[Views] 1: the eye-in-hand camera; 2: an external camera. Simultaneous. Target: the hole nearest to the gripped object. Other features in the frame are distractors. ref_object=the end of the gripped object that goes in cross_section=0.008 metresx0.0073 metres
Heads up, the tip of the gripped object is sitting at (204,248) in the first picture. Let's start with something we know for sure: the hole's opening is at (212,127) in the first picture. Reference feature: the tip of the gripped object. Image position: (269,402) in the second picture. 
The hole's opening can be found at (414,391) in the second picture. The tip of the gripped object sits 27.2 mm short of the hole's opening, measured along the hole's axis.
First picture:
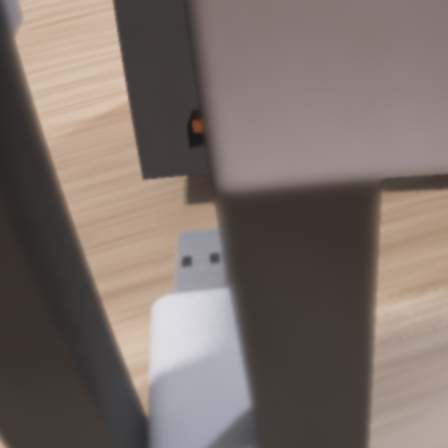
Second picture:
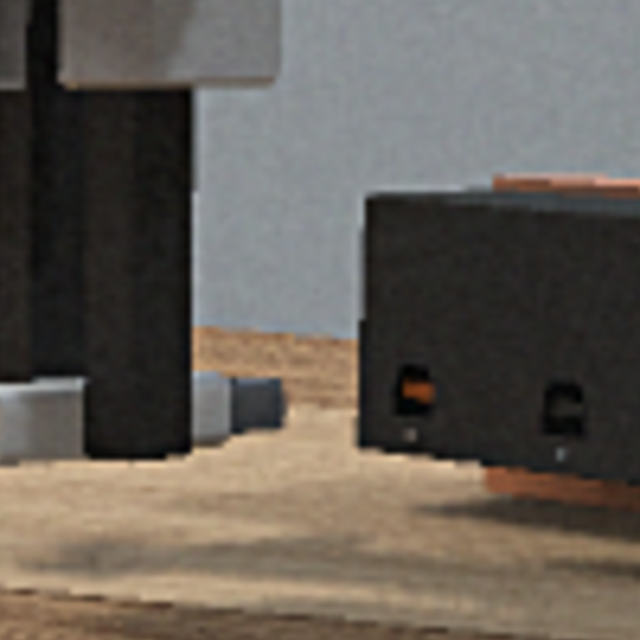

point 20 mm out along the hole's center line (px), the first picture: (213,211)
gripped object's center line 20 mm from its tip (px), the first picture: (206,370)
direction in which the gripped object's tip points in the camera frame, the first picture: [-0.14, -0.80, 0.58]
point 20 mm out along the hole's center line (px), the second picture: (312,400)
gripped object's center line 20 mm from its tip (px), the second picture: (160,412)
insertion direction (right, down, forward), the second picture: [0.61, 0.06, 0.79]
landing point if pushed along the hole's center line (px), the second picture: (408,390)
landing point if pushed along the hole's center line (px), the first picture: (205,128)

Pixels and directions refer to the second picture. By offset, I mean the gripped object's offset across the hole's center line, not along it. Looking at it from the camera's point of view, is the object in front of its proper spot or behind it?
behind

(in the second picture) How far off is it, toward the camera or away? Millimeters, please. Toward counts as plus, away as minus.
-1.1 mm

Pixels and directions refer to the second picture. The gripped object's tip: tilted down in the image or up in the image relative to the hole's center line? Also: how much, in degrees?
0.0°
